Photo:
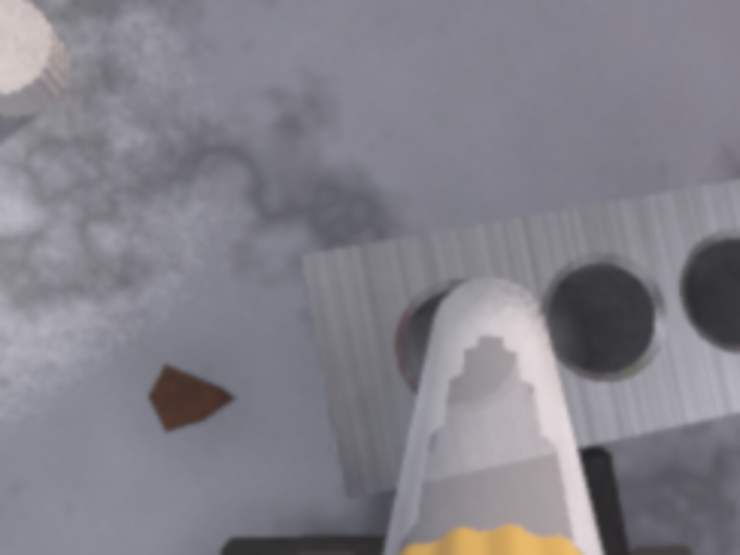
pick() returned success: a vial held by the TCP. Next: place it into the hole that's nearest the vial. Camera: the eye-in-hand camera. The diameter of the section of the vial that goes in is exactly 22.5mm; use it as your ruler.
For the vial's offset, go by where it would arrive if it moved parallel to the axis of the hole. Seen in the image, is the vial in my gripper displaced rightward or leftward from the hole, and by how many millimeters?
Rightward, 3.7 mm
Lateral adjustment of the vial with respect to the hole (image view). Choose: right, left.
Left
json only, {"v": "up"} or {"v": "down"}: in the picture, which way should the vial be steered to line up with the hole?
{"v": "down"}
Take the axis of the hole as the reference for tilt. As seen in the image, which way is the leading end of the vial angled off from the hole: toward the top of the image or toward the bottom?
top
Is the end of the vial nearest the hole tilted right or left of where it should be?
right
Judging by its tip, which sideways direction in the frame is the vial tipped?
Right
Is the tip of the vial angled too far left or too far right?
Too far right
